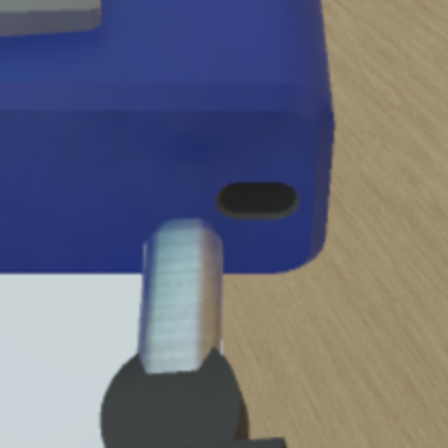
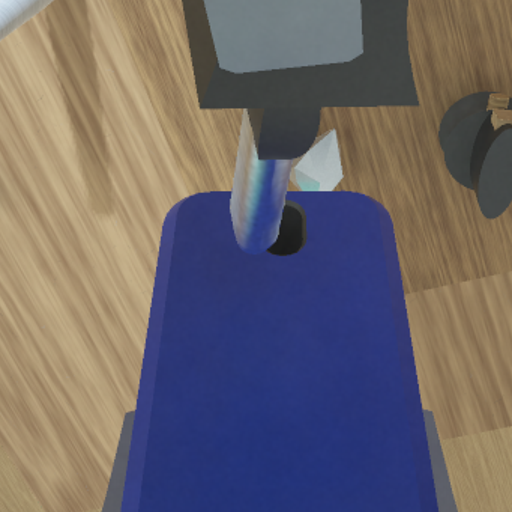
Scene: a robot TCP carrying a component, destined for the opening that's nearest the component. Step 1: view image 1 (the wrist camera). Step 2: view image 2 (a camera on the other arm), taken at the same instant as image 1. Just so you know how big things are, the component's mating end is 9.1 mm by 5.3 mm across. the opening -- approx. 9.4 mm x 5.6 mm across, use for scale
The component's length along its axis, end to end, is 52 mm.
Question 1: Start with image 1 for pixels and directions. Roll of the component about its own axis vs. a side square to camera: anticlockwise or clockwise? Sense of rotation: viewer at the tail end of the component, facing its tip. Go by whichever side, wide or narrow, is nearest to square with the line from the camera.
Anticlockwise

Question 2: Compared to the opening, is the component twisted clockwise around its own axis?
No

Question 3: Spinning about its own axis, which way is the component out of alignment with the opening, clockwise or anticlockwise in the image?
It's out anticlockwise.

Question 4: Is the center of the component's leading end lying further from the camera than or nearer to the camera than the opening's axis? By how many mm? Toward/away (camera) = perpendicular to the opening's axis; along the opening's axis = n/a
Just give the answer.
Nearer, 3.9 mm

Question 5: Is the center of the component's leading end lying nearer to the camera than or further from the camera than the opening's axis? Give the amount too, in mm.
Nearer, 3.9 mm

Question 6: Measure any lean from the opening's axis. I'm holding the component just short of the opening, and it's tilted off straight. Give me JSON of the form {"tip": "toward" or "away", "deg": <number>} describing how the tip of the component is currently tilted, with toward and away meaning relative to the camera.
{"tip": "toward", "deg": 8.0}

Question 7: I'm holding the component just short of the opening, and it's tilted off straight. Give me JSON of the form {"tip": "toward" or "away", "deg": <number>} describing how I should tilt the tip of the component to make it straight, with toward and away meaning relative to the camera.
{"tip": "away", "deg": 8.0}
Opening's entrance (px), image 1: (257, 201)
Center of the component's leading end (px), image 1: (184, 228)
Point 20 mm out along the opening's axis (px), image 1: (261, 332)
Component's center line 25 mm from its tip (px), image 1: (175, 435)
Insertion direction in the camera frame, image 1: [0.00, -0.63, 0.78]
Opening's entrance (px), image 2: (282, 226)
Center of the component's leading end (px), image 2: (251, 233)
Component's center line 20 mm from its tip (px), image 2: (272, 109)
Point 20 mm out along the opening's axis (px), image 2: (282, 114)
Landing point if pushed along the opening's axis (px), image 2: (252, 276)
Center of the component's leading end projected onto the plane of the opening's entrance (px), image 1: (186, 178)
